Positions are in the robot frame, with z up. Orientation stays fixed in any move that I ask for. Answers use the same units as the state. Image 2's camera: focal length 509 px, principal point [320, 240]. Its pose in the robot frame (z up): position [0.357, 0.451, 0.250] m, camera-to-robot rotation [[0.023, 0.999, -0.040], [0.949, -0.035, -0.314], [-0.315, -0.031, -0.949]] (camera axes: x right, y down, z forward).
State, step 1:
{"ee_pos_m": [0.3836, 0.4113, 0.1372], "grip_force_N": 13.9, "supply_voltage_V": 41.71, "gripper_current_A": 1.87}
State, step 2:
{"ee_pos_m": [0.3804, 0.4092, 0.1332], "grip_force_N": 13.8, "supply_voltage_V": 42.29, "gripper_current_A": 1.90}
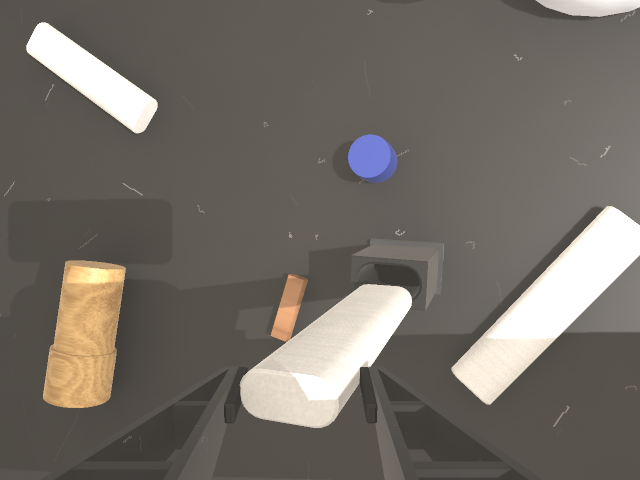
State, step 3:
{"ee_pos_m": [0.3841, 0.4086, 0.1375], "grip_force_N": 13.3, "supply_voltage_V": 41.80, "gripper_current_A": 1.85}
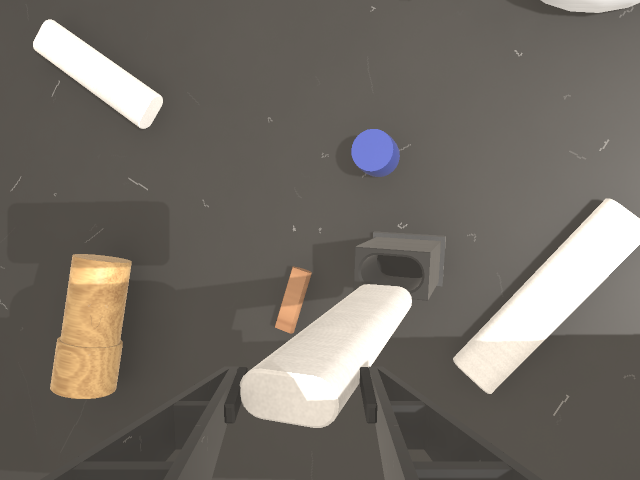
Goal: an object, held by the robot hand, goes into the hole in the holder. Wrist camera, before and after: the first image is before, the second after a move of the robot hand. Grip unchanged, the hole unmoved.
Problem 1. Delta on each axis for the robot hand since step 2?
[0.0037, -0.0006, 0.0043]
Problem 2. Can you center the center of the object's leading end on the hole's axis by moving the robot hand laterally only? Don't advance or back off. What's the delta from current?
[-0.0077, 0.0008, 0.0010]
